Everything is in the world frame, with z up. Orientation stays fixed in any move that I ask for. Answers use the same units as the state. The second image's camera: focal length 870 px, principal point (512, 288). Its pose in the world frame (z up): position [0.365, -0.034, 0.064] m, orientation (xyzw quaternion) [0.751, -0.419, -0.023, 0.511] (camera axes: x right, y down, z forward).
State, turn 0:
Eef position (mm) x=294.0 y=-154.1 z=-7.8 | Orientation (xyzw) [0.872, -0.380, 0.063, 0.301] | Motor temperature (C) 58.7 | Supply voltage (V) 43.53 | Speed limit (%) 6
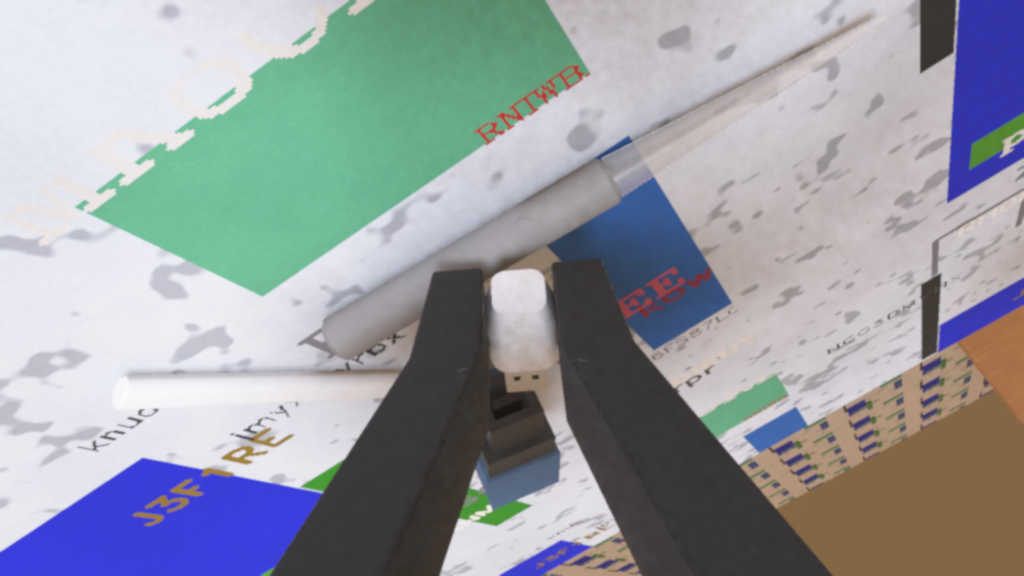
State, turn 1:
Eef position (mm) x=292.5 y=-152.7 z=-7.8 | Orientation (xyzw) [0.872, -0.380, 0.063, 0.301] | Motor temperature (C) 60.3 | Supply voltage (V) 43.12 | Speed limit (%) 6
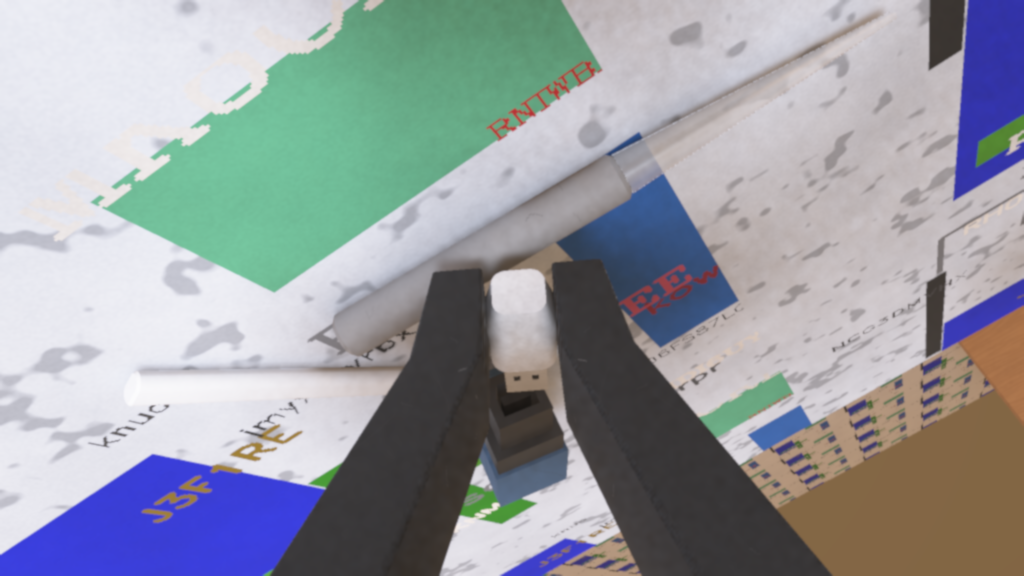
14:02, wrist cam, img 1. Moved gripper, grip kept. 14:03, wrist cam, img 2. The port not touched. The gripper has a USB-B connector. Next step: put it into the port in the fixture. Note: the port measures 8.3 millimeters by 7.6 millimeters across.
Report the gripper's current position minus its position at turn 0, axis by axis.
x=-1.5 y=1.4 z=0.0
